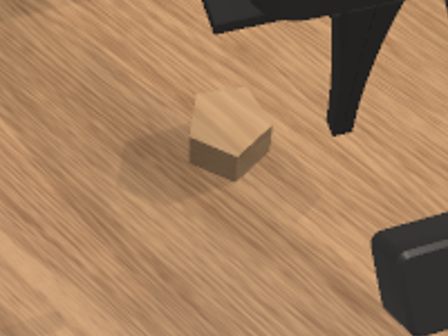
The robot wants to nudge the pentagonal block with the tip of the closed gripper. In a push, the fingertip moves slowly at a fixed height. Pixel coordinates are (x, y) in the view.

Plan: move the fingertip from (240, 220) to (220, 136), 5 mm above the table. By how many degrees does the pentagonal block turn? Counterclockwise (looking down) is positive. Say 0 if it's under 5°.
0
